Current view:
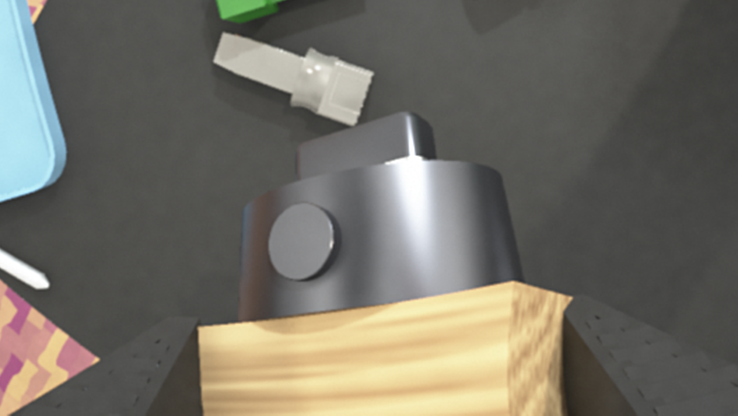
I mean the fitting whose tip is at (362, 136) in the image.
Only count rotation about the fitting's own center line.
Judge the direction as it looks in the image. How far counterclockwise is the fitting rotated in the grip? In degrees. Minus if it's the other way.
+30.1
